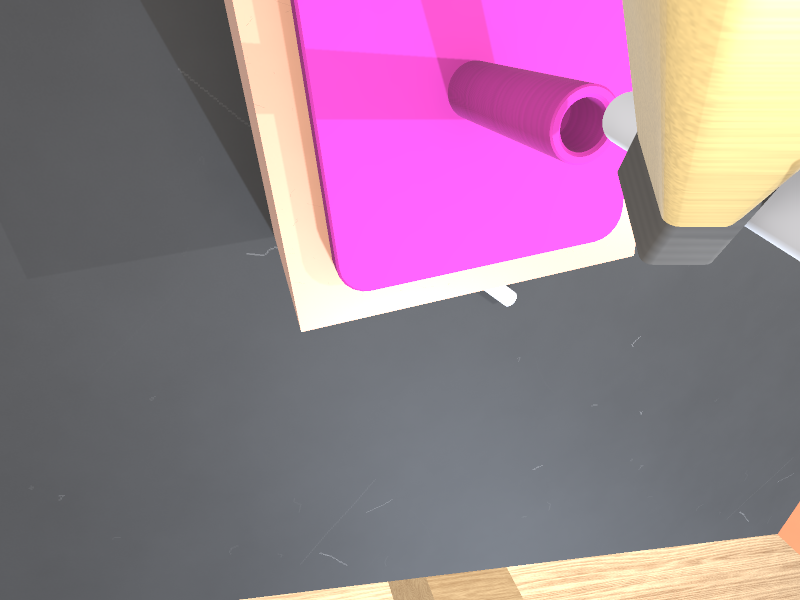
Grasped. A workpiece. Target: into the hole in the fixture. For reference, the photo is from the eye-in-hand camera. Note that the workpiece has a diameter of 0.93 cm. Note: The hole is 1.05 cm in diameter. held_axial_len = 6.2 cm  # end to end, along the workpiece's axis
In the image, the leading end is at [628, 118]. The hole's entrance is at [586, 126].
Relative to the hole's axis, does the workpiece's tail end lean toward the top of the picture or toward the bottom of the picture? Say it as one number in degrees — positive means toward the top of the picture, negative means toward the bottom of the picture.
-5
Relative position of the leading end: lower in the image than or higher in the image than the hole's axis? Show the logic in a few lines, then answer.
Leading end at [628, 118], hole at [586, 126]
Gap along the axis ≈ 8.4 mm
Pushed straight in, it lands at [600, 111]
Its miss has a component of 18.1 px toward the top of the picture
Scale that way ≈ 5.61 px/mm
Offset = 18.1 / 5.61 = 3.2 mm
Answer: Higher
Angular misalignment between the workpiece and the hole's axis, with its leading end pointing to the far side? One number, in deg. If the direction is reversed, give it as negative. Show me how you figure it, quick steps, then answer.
If it were straight, the workpiece would be seen about 40° from end-on
It's seen about 24° from end-on
Its tail end leans 40 - 24 = 16° to the near side, so its leading end points to the far side
Answer: 16
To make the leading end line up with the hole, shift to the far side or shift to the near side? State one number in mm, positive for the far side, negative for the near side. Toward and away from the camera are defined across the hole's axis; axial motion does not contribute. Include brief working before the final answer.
Leading end at [628, 118], hole at [586, 126]
Gap along the axis ≈ 8.4 mm
Pushed straight in, it lands at [600, 111]
Its miss has a component of 8.2 px to the far side
Scale that way ≈ 4.25 px/mm
Offset = 8.2 / 4.25 = 1.9 mm
Answer: -1.9
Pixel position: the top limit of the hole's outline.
[596, 98]
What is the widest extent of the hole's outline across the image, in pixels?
58 px
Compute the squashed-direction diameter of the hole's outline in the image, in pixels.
44 px
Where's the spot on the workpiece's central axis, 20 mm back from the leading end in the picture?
[678, 143]
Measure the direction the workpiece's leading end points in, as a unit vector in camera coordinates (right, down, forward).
[0.00, -0.47, 0.88]
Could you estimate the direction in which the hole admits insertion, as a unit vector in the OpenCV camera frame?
[-0.29, -0.45, 0.84]
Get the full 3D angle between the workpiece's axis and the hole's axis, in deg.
17°
